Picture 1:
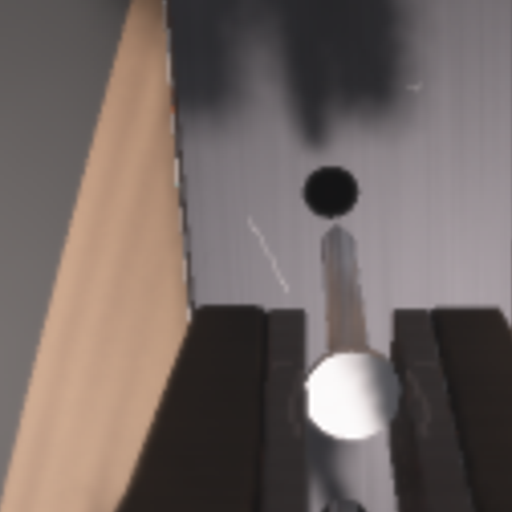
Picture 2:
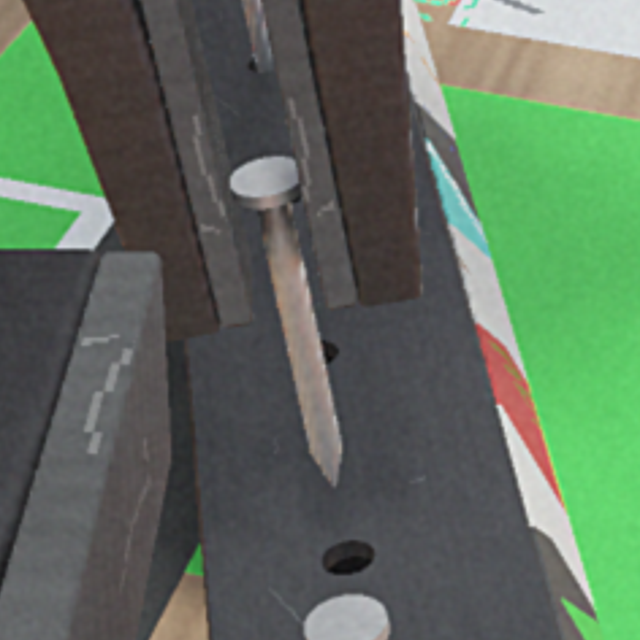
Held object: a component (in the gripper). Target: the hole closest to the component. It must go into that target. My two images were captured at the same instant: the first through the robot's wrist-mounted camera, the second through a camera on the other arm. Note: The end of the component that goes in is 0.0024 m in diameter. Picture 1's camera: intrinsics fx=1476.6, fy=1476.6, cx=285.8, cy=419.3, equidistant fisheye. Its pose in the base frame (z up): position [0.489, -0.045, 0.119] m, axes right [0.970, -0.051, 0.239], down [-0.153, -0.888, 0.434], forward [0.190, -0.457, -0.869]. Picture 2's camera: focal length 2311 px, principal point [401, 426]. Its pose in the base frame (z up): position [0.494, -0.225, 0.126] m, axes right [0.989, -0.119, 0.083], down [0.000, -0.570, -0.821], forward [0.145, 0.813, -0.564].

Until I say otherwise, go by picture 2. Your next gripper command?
It's lined up and straight, so guide it straight in.
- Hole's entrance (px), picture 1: [330, 192]
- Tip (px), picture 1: [336, 226]
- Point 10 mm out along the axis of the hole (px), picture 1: [334, 236]
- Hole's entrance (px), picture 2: [348, 557]
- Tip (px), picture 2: [334, 485]
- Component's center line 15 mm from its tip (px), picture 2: [299, 326]
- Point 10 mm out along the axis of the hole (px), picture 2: [325, 458]
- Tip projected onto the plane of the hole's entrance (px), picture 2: [350, 558]
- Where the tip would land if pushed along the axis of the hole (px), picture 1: [333, 194]
